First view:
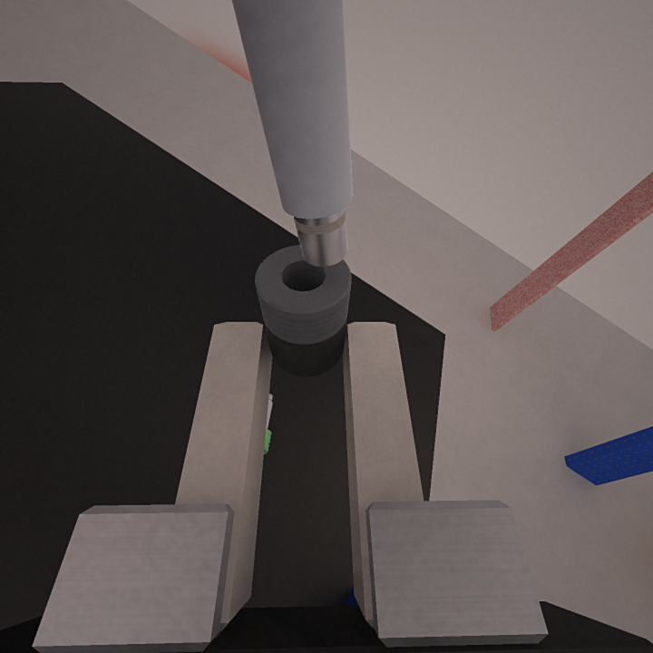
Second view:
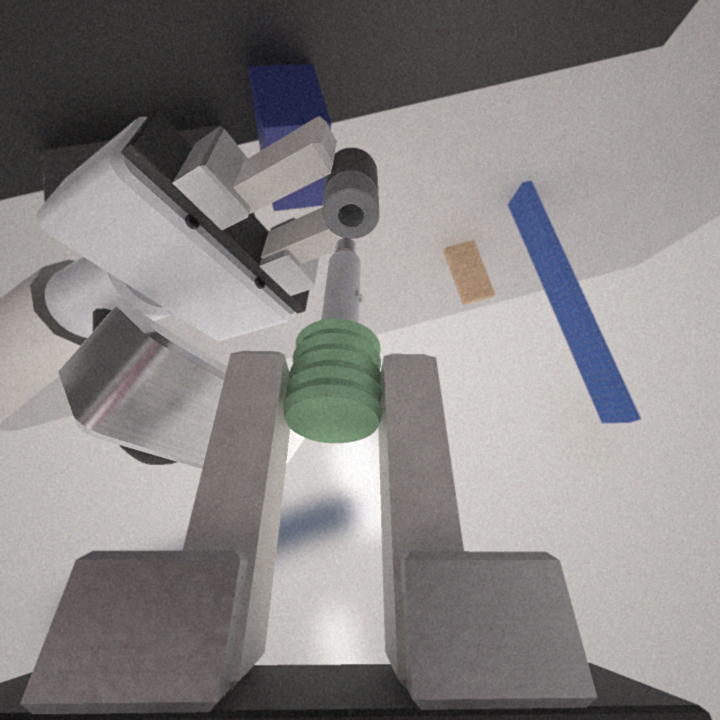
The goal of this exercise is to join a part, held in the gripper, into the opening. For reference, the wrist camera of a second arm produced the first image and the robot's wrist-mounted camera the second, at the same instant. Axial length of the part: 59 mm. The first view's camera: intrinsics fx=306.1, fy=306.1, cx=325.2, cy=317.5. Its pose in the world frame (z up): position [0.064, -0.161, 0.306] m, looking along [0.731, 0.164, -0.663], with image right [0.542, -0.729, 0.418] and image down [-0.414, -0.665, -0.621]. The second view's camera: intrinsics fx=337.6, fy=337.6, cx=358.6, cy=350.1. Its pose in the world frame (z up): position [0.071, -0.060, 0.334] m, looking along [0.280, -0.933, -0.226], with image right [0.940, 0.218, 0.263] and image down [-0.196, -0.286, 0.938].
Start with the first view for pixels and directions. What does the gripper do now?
Swing the part's rear end 8 degrees right and 3 degrees toward the camera, pivoting on its tip. Shift the part 3.6 mm left and 3.7 mm away from the camera. Then slide it straight in.
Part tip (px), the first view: [325, 252]
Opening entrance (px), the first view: [303, 274]
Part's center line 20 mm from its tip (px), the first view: [301, 94]
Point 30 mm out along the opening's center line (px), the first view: [291, 62]
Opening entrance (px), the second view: [351, 216]
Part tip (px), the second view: [346, 247]
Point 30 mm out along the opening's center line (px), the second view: [349, 290]
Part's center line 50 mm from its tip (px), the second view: [335, 383]
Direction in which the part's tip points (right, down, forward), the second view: [0.02, -0.76, 0.65]
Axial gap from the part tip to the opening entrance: 8.2 mm
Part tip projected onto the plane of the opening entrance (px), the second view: [346, 230]
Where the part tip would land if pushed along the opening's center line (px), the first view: [324, 289]
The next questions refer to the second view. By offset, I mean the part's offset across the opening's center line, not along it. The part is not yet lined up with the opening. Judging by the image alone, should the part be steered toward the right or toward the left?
Toward the right
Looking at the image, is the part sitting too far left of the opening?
Yes
